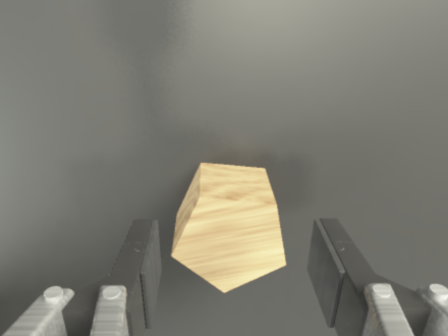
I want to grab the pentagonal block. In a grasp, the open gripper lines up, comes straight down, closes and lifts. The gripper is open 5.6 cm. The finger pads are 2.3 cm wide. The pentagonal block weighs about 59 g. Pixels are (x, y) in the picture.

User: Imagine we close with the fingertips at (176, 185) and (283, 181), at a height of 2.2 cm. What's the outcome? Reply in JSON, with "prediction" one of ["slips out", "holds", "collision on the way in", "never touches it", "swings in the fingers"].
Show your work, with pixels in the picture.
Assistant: Way in: clear.
The fingers overlap it by 2.0 cm from their tips.
Width at the pads: 4.4 cm
Once gripped, the pads press on it about 20° from head-on.
Weight: about 59 g
Center of mass: (229, 222), 2.2 cm horizontally from the middle of where it's gripped
The pads can hold that.
Answer: {"prediction": "holds"}
